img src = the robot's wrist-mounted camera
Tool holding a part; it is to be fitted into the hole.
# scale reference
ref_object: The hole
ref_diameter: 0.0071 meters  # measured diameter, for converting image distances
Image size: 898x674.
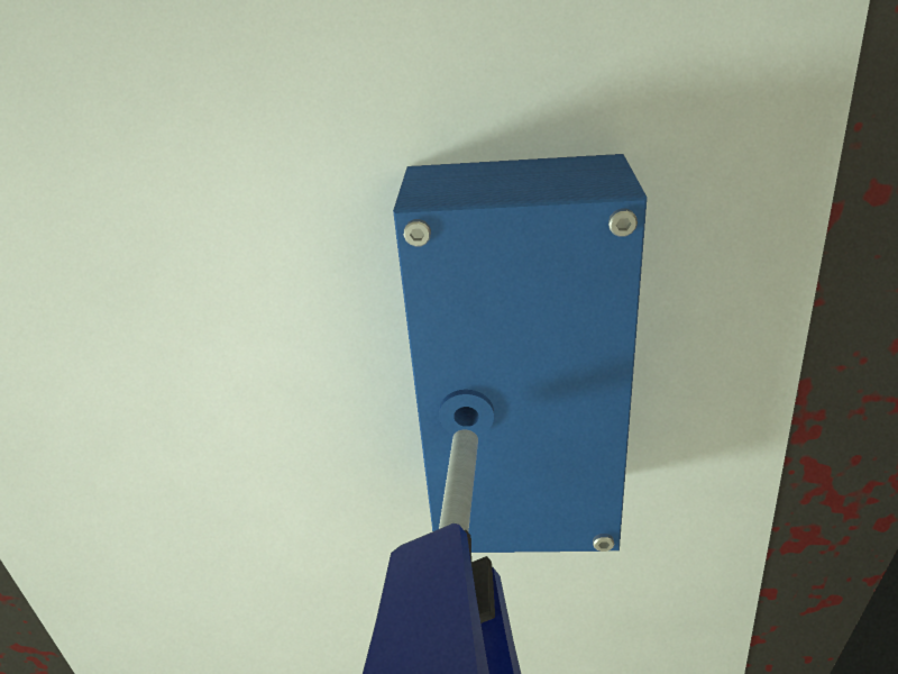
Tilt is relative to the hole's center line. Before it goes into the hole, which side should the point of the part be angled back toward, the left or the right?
It should be angled back toward the left.
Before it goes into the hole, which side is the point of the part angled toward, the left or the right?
It's angled toward the right.
